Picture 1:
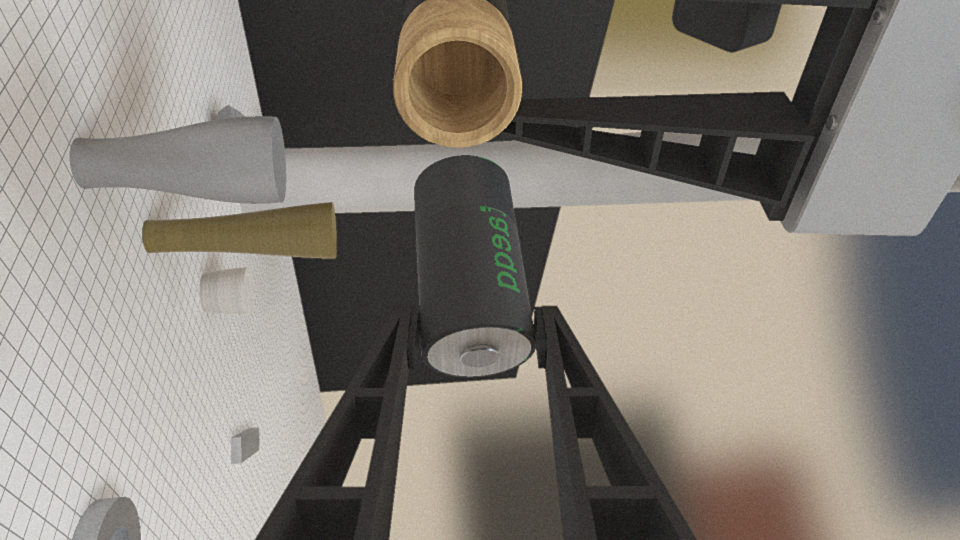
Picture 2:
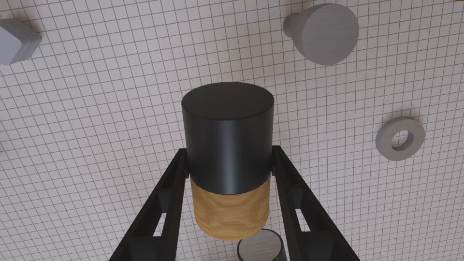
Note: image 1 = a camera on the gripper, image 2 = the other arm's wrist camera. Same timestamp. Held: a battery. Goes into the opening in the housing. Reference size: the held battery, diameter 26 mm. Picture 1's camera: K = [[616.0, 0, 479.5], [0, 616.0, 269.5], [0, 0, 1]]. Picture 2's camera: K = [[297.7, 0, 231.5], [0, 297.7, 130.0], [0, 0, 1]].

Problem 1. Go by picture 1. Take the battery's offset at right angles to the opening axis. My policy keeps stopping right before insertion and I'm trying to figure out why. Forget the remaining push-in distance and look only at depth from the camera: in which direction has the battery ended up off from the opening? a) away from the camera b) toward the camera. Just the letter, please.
a
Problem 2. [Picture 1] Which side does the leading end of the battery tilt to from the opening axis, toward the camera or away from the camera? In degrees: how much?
toward, 12 degrees
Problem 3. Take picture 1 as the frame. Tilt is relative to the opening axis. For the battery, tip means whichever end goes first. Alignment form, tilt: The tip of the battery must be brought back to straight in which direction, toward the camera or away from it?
The tip must be brought back 12° away from the camera.
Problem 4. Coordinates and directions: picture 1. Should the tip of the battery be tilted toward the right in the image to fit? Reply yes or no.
yes
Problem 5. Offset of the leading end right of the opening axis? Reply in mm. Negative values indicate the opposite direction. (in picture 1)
+0.1
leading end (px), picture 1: [461, 188]
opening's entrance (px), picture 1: [457, 92]
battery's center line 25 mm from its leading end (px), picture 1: [469, 263]
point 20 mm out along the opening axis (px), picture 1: [459, 128]
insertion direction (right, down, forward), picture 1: [-0.04, -0.68, 0.73]
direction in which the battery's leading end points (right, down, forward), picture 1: [-0.10, -0.82, 0.57]
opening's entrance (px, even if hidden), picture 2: [231, 211]
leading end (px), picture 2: [259, 246]
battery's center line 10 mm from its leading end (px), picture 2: [263, 258]
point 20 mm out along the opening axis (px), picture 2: [232, 238]
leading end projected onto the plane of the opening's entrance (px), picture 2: [260, 210]
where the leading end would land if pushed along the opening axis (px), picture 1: [460, 137]
